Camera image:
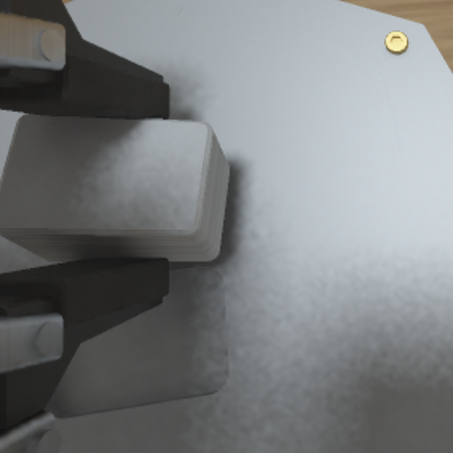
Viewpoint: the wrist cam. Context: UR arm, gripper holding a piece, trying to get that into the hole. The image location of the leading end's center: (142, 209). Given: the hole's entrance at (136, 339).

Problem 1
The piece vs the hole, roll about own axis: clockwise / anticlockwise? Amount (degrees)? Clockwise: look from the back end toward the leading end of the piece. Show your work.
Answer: Across its leading end, its midline runs from (58, 207) to (221, 210)
Matched to the hole, that would run from (56, 216) to (222, 202)
So it's rolled about 7° clockwise
=> clockwise, 7°

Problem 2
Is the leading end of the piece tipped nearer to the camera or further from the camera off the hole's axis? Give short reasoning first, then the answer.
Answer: Leading end at (142, 209)
20 mm back along its center line: (109, 173)
If it were straight, that would be at (85, 196)
The difference has a component of 17.6 px nearer to the camera
At about 6.13 px/mm, that's 17.6 / 6.13 = 2.9 mm
Its back end leans asin(2.9 / 20) = 8° that way, so its leading end points further from the camera
=> further

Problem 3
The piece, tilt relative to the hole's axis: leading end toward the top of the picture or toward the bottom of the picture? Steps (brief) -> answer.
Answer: Leading end at (142, 209)
20 mm back along its center line: (109, 173)
If it were straight, that would be at (85, 196)
The difference has a component of 23.8 px toward the top of the picture
At about 5.7 px/mm, that's 23.8 / 5.7 = 4.2 mm
Its back end leans asin(4.2 / 20) = 12° that way, so its leading end points toward the bottom of the picture
=> down

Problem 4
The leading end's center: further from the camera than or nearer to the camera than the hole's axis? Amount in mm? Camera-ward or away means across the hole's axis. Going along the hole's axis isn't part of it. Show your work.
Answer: Leading end at (142, 209), hole at (136, 339)
Gap along the axis ≈ 5.4 mm
Pushed straight in, it lands at (154, 212)
Its miss has a component of 2.3 px nearer to the camera
Scale that way ≈ 5.05 px/mm
Offset = 2.3 / 5.05 = 0.5 mm
=> nearer, 0.5 mm
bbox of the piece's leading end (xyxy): [46, 159, 227, 258]
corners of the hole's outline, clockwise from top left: (41, 288), (222, 263), (230, 391), (43, 422)
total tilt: 15°
